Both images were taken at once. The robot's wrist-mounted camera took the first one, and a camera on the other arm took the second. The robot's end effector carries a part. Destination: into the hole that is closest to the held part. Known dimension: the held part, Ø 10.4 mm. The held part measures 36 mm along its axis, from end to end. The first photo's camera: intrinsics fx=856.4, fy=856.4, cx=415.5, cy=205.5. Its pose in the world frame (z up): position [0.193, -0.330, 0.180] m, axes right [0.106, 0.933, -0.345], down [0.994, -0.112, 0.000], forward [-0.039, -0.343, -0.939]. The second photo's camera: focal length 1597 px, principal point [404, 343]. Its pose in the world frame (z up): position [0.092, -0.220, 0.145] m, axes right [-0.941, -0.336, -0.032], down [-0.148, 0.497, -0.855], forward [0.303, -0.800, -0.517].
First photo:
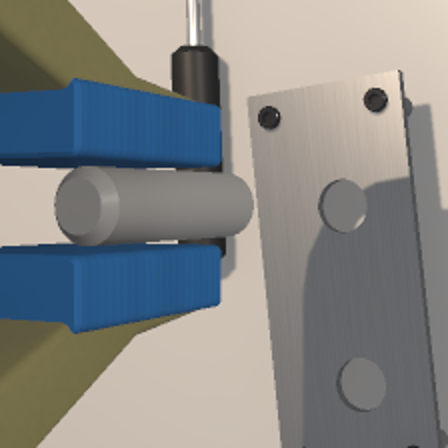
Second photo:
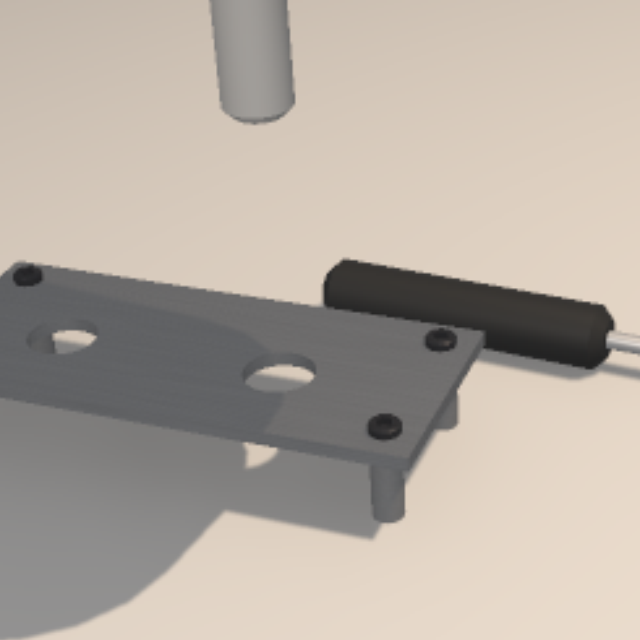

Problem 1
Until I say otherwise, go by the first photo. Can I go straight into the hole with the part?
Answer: Yes. It's lined up and straight, so guide it straight in.
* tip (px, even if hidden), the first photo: [231, 204]
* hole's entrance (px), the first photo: [342, 205]
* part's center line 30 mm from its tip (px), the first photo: [107, 206]
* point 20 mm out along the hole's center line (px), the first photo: [297, 205]
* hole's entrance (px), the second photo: [279, 371]
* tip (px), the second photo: [258, 113]
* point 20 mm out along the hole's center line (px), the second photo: [269, 257]
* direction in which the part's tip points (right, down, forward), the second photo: [0.04, 0.86, 0.51]
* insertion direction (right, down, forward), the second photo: [0.03, 0.86, 0.52]
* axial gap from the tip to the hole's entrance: 43 mm
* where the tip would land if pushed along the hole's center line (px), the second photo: [281, 371]
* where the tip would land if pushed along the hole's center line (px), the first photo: [341, 205]
